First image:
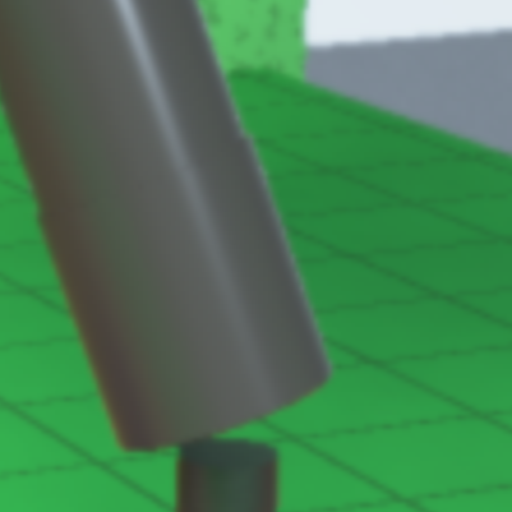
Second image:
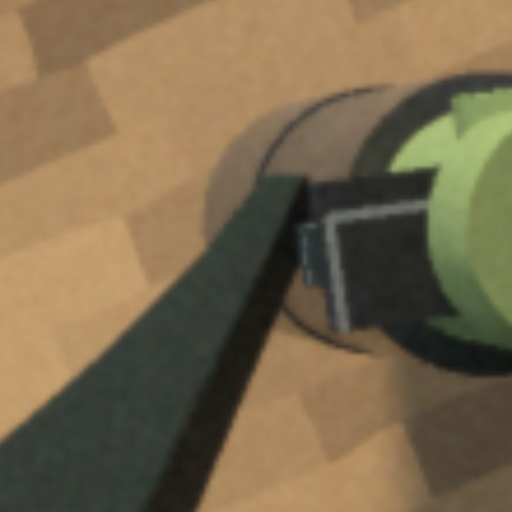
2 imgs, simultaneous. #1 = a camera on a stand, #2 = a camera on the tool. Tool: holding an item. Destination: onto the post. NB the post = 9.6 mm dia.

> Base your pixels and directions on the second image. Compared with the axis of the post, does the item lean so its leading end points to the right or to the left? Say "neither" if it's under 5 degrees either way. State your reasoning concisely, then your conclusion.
Leading end at (325, 219)
50 mm back along its center line: (471, 223)
If it were straight, that would be at (179, 209)
The difference has a component of 281.6 px to the right
At about 15.13 px/mm, that's 281.6 / 15.13 = 18.6 mm
Its tail end leans asin(18.6 / 50) = 22° that way, so its leading end points to the left
=> Left

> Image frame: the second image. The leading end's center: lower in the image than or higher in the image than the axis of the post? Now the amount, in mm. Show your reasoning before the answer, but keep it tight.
Leading end at (325, 219), post at (333, 236)
Gap along the axis ≈ 4.4 mm
Pushed straight on, it lands at (334, 219)
Its miss has a component of 16.8 px toward the top of the picture
Scale that way ≈ 11.43 px/mm
Offset = 16.8 / 11.43 = 1.5 mm
=> 1.5 mm higher
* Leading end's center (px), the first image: (225, 411)
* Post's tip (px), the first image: (228, 452)
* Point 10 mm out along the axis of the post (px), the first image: (232, 348)
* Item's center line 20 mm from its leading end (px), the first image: (153, 208)
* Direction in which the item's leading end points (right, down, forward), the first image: [0.36, 0.91, 0.19]
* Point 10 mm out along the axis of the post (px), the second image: (311, 235)
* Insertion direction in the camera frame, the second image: [0.00, 0.04, 1.00]
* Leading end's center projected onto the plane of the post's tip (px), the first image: (224, 456)
